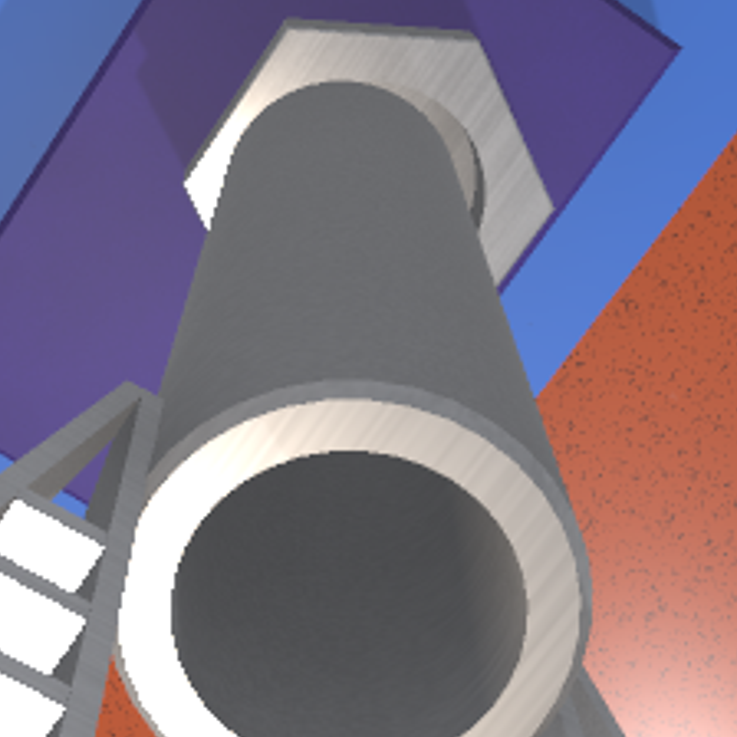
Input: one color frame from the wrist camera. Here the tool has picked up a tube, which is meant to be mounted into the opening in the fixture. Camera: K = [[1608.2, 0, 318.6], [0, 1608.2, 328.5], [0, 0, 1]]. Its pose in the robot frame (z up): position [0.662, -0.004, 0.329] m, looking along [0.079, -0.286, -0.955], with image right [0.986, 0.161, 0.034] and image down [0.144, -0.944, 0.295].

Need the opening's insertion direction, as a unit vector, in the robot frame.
[0.00, 0.00, -1.00]
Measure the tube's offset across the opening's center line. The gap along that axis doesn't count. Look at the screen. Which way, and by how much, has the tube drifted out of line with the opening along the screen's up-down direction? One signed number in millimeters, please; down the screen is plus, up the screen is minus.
-0.9 mm
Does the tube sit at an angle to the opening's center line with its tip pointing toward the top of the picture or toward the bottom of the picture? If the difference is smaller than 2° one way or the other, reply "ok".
ok
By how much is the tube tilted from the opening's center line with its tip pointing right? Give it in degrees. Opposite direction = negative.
+2
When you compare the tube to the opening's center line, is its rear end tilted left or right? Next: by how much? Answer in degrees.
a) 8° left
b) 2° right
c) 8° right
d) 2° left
d
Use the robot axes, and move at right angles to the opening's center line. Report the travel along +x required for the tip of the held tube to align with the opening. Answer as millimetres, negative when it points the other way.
+4.9
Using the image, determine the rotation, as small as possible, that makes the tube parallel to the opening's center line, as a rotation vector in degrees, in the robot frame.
[-1, 2, 0]
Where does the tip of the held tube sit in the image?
[340, 198]
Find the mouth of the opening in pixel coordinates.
[369, 197]
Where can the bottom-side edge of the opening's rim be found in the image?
[368, 308]
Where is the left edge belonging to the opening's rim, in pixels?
[253, 198]
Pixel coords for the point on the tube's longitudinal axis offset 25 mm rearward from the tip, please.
[341, 239]
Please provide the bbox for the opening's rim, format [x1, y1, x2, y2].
[254, 81, 485, 308]
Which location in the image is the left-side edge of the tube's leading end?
[223, 197]
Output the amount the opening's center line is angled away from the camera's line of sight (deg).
13
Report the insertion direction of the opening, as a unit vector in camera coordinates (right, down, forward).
[-0.03, -0.30, 0.95]
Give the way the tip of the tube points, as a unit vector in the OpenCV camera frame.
[0.01, -0.30, 0.95]
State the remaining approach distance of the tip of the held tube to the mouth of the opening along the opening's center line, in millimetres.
Hard to tell from nearly end-on: about 0 to 17 mm. A look from the side would help.
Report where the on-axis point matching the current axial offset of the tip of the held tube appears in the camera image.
[371, 204]
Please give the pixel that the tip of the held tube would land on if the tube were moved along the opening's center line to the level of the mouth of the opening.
[339, 191]
